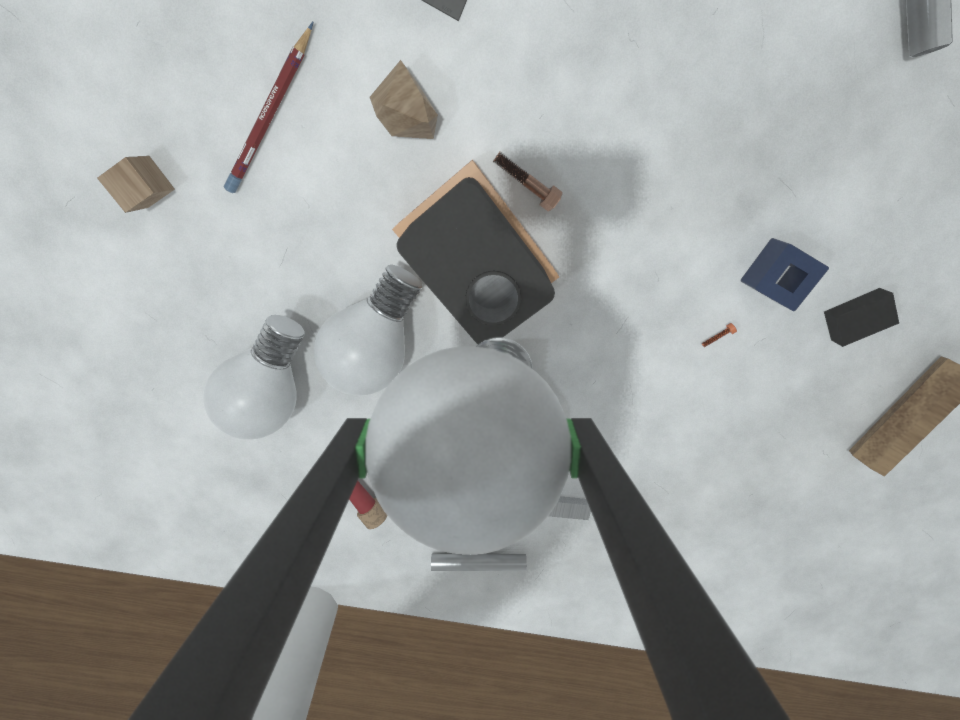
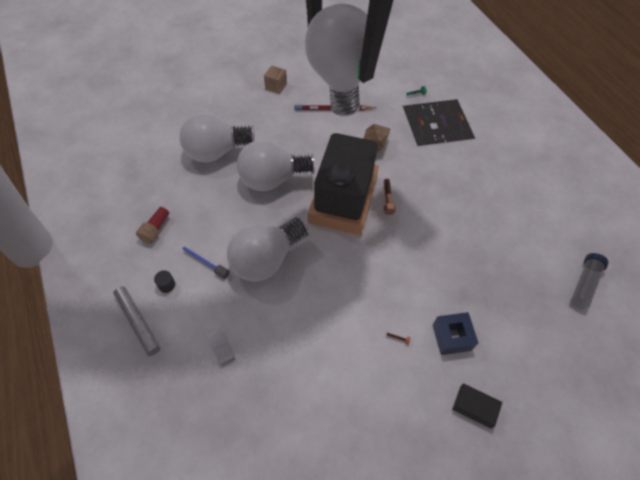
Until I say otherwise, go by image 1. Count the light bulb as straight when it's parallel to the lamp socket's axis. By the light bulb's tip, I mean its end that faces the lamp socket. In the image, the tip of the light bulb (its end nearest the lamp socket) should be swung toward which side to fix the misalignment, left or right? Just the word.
left
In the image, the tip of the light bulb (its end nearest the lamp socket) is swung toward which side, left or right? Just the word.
right
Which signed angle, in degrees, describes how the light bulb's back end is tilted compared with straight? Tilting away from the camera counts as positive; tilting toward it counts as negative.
-2°
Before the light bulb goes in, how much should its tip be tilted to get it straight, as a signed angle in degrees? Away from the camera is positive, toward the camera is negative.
-2°
